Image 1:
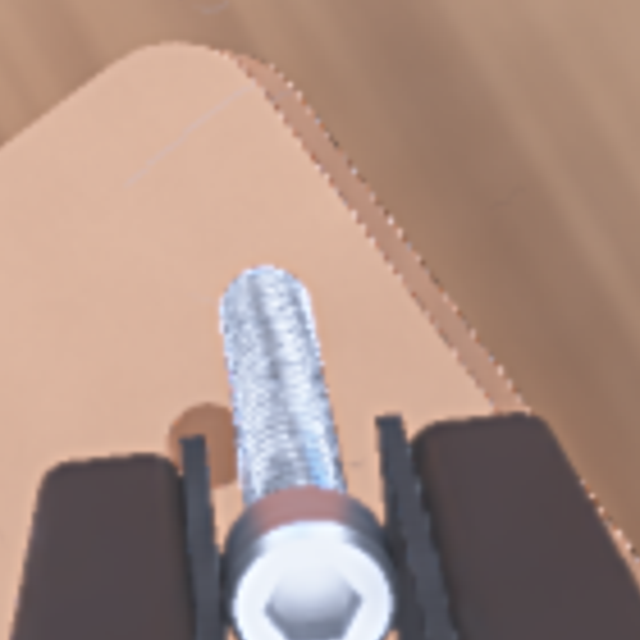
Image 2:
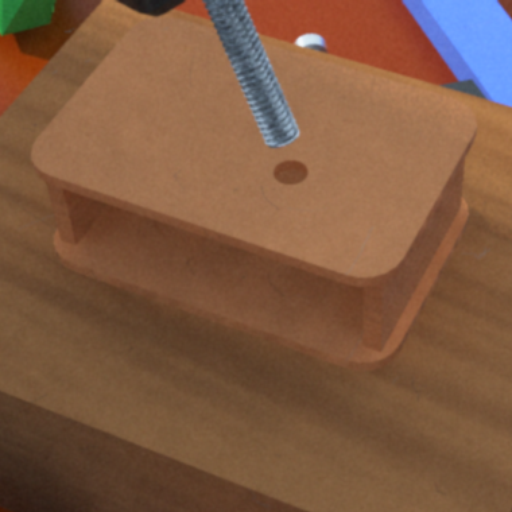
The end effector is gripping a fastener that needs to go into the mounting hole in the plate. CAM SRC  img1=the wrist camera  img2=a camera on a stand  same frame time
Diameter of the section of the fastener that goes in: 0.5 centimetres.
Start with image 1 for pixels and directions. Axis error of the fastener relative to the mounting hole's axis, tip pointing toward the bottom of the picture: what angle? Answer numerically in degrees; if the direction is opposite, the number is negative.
-21

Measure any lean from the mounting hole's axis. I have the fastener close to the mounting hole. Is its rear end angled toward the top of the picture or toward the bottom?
Bottom

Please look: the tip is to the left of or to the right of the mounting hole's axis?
Right

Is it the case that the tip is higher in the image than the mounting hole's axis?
Yes

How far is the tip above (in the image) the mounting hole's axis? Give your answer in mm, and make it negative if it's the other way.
10
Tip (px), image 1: (264, 306)
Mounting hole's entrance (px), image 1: (209, 446)
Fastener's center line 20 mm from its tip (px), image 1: (292, 477)
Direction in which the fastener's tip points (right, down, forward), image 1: [0.01, -0.38, 0.93]
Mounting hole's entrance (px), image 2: (290, 172)
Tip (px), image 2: (283, 138)
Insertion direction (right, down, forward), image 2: [0.02, 0.62, 0.78]
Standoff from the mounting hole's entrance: 17 mm
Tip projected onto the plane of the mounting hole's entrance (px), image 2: (288, 225)
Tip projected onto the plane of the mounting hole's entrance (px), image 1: (299, 289)

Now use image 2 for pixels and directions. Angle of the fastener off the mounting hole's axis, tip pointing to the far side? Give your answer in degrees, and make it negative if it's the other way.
-15

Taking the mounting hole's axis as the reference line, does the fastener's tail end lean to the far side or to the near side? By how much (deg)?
15° to the far side
